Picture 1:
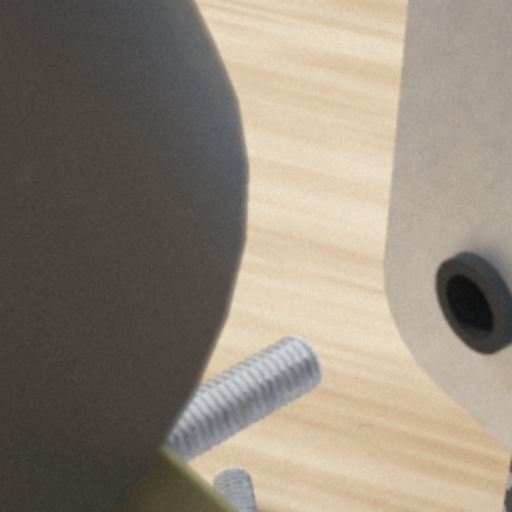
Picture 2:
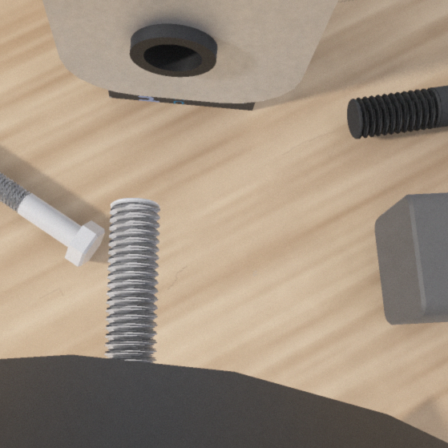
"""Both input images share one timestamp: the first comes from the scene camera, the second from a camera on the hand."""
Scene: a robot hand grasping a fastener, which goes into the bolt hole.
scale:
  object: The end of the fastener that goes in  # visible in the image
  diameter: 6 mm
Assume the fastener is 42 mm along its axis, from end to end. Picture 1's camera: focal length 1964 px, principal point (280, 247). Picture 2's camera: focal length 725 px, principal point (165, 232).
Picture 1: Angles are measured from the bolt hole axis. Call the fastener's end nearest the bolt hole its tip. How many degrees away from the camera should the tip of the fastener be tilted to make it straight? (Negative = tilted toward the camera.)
-5°

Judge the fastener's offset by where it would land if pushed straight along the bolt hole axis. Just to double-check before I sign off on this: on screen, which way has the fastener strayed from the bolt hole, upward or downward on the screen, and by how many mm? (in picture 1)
Upward, 3 mm

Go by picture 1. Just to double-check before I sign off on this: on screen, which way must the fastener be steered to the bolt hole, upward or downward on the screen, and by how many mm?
Downward, 3 mm

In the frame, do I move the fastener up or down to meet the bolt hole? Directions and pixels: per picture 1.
down

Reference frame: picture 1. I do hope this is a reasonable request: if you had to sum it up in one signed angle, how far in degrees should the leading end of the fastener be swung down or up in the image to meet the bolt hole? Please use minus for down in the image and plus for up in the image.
-2°

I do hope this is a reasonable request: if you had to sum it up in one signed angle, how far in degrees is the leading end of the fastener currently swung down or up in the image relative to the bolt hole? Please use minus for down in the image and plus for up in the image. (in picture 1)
+2°
